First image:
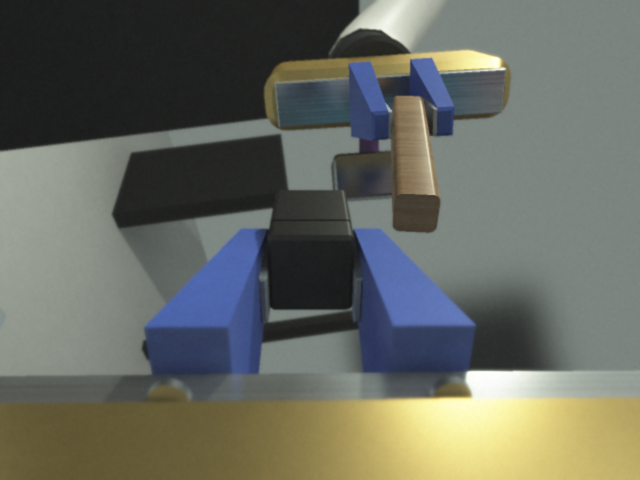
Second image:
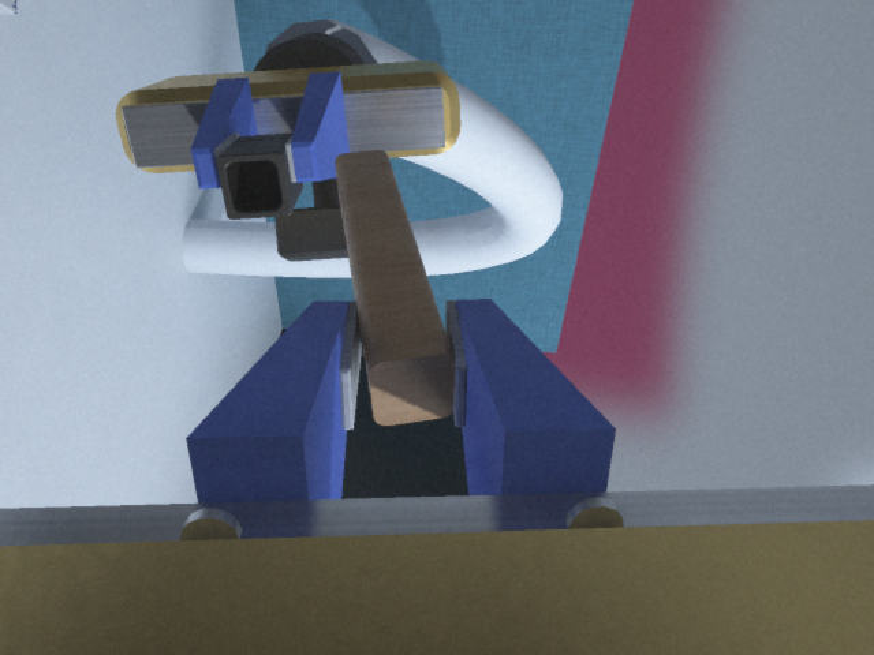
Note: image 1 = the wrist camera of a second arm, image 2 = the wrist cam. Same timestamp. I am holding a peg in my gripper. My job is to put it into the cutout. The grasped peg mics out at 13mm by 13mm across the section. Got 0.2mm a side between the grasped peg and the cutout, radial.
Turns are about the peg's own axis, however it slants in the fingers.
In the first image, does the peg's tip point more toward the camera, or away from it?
toward
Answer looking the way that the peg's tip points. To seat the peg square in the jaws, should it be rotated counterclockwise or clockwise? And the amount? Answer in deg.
clockwise, 2.4°
